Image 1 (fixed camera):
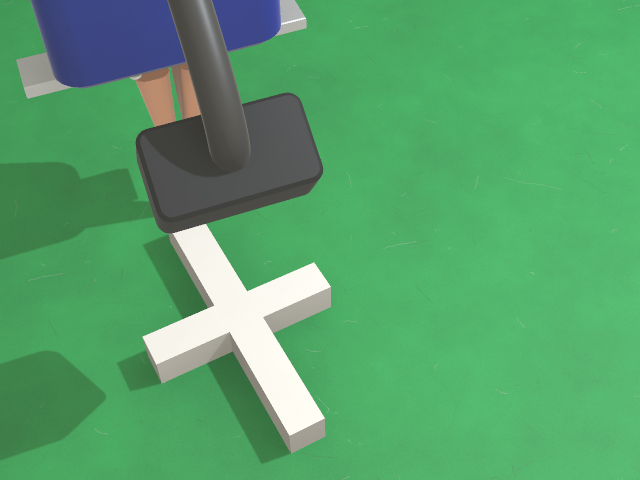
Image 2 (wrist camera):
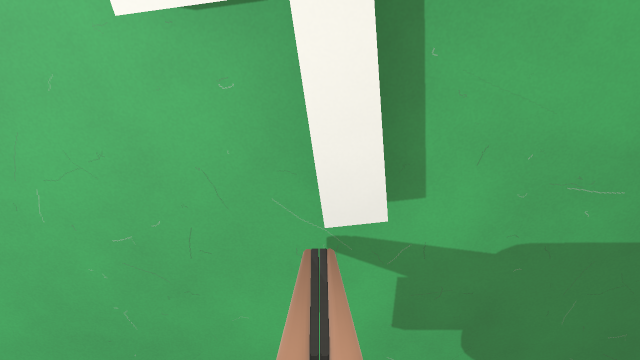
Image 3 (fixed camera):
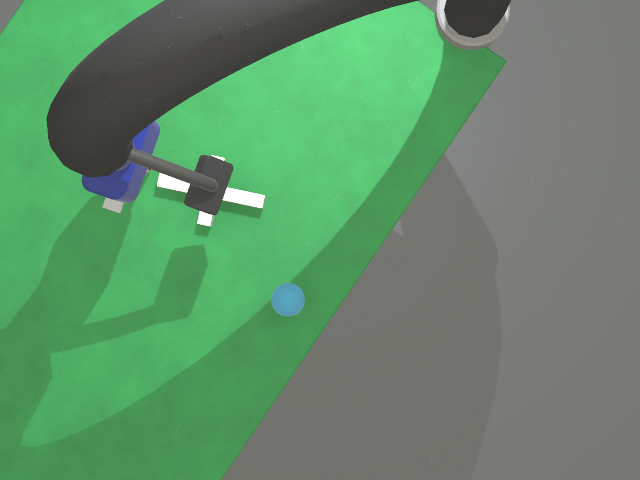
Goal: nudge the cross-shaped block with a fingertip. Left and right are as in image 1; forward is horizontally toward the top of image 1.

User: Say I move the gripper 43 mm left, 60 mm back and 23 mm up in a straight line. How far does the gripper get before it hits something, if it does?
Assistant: All the way
